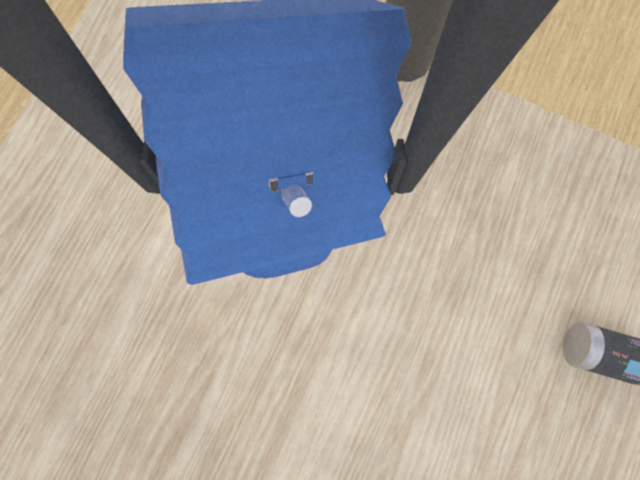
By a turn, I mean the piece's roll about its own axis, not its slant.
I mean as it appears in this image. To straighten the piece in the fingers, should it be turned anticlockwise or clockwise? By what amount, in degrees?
21 deg clockwise

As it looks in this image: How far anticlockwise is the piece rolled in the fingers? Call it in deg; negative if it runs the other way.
21

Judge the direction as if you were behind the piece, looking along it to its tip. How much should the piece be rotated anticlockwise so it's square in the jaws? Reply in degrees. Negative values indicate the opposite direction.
-21

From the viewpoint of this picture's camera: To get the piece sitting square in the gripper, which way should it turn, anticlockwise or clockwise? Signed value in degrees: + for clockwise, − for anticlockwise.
21
